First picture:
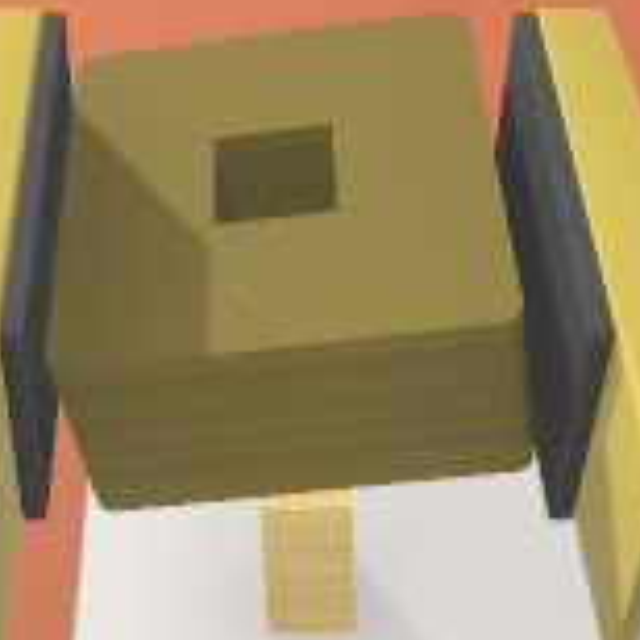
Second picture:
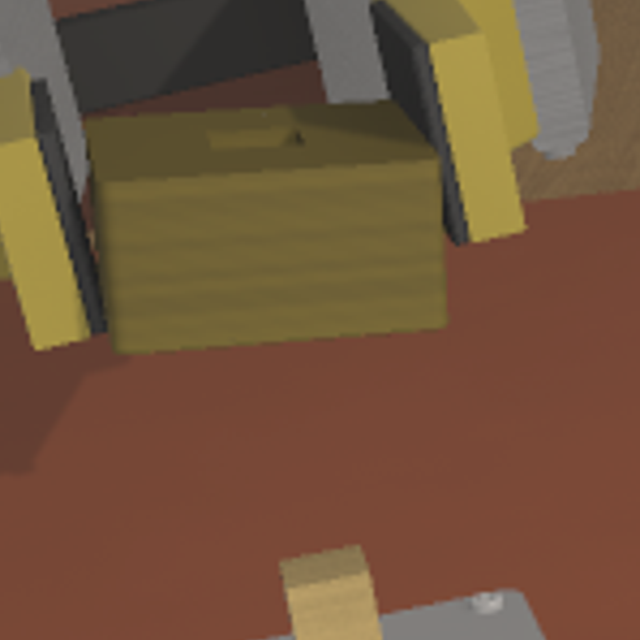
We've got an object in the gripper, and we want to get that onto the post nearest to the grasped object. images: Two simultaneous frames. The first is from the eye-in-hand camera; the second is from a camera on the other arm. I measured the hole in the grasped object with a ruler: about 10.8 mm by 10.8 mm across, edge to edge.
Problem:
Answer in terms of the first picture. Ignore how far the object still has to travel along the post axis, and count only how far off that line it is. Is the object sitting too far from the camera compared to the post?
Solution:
No
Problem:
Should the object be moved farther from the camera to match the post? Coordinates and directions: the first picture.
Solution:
Yes
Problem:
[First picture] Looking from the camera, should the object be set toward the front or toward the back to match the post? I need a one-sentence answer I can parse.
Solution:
It should be set toward the back.
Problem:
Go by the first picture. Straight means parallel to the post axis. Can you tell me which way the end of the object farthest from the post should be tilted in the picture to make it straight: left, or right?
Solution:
Right
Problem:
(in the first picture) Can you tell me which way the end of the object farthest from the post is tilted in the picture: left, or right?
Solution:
Left
